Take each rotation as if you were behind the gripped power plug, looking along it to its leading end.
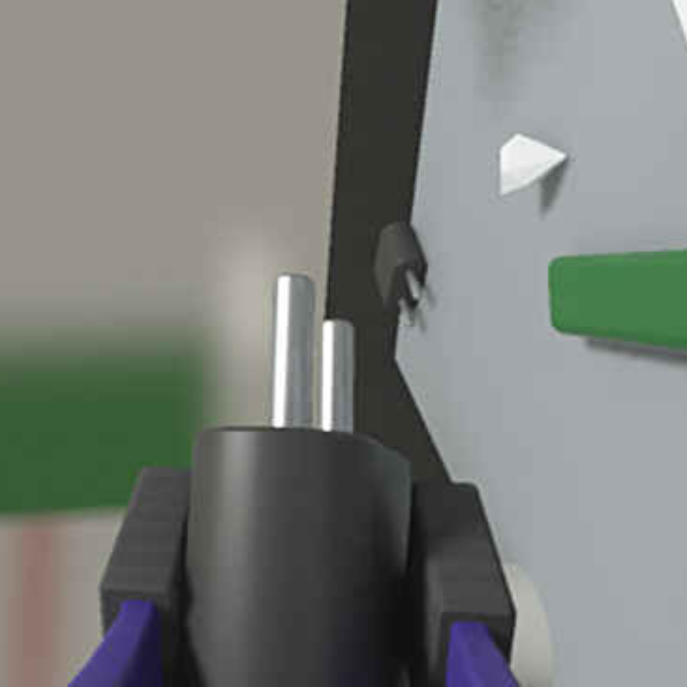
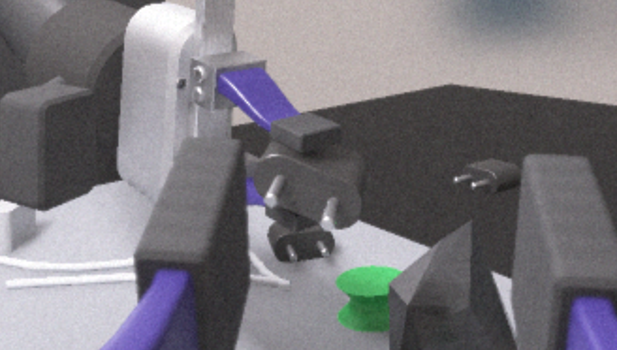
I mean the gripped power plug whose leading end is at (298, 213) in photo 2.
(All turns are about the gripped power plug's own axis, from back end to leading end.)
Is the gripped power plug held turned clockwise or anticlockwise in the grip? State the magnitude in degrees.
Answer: 15° anticlockwise
